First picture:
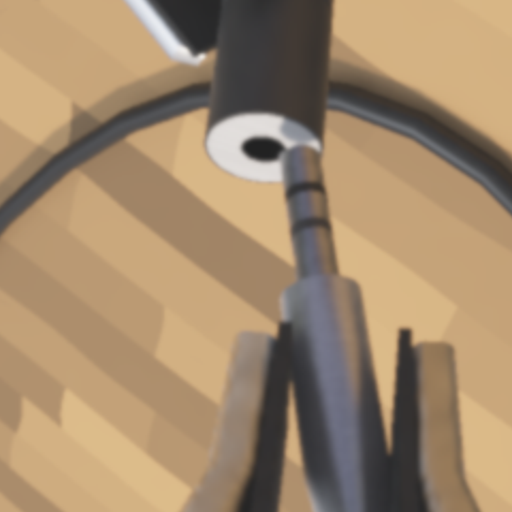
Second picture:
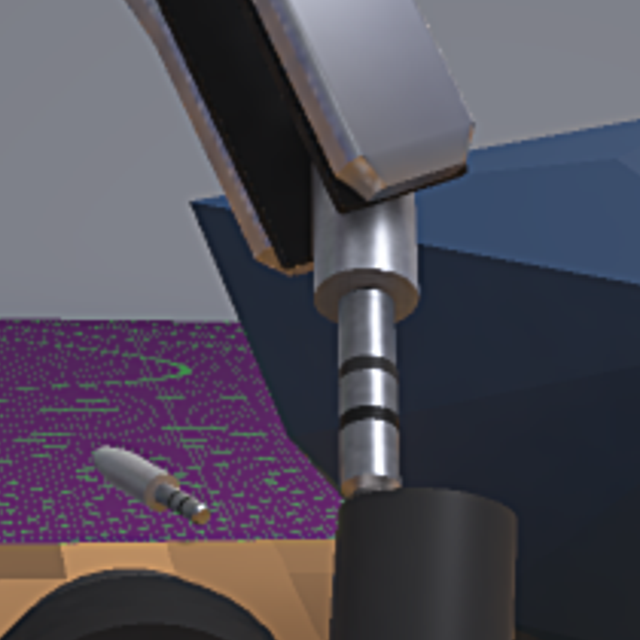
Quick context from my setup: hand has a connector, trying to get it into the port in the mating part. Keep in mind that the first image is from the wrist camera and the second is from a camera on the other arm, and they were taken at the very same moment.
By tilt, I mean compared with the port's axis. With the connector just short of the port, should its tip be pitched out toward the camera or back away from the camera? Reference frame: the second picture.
Back away from the camera
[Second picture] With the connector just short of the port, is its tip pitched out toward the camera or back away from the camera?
Out toward the camera
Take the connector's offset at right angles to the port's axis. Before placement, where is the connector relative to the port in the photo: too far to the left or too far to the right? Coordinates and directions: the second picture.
It's too far to the left.
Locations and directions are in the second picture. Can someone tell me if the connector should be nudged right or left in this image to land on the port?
It should be nudged right.
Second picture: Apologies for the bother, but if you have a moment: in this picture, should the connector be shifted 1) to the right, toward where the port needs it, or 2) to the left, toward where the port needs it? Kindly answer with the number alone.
1
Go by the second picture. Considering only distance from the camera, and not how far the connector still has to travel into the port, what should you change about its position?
Move it closer to the camera
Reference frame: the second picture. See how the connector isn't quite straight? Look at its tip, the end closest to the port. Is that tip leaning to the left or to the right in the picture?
Right
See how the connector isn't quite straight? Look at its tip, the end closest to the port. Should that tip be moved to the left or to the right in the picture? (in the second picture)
Left
